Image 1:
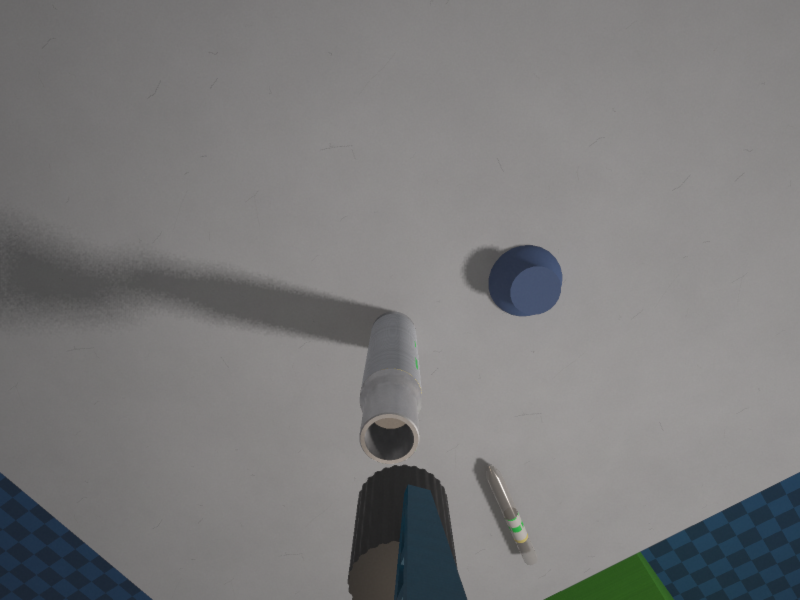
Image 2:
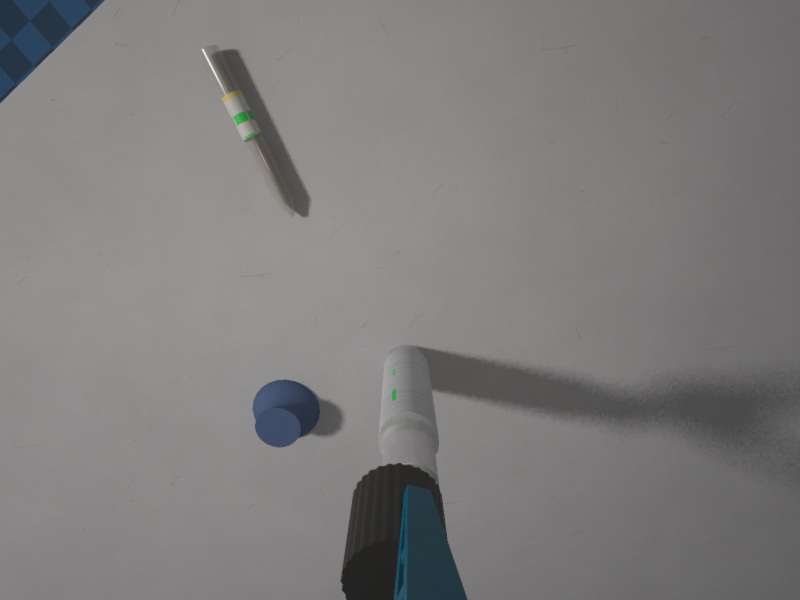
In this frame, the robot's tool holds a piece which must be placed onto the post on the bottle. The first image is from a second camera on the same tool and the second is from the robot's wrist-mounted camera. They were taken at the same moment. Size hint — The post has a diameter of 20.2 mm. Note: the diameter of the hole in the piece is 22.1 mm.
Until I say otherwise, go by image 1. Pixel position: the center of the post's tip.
(389, 439)

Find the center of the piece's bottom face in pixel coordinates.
(402, 502)

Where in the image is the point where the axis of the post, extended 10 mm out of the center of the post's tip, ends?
(388, 459)

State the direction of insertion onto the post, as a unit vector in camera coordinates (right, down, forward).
[0.00, -0.30, 0.96]

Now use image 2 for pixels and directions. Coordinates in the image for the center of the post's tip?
(410, 487)

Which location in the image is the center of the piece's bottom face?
(397, 500)

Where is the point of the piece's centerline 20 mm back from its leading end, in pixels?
(396, 559)

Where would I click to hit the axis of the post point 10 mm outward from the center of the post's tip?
(410, 509)

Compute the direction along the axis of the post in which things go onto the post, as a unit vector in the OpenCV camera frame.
[0.00, -0.30, 0.96]

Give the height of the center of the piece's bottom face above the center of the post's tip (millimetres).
16.9 mm

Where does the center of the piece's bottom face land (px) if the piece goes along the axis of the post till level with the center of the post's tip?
(397, 463)

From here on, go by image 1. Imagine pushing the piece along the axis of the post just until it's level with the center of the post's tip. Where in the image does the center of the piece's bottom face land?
(402, 464)

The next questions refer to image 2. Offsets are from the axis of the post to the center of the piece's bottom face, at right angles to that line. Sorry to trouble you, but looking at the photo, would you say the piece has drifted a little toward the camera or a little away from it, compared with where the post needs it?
toward

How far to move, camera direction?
10.1 mm away from the camera.

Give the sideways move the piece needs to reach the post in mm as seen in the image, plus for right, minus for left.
+4.2 mm

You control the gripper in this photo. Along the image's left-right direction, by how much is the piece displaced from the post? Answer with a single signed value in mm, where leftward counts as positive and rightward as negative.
+4.2 mm

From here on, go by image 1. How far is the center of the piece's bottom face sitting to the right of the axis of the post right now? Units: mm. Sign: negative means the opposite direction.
4.5
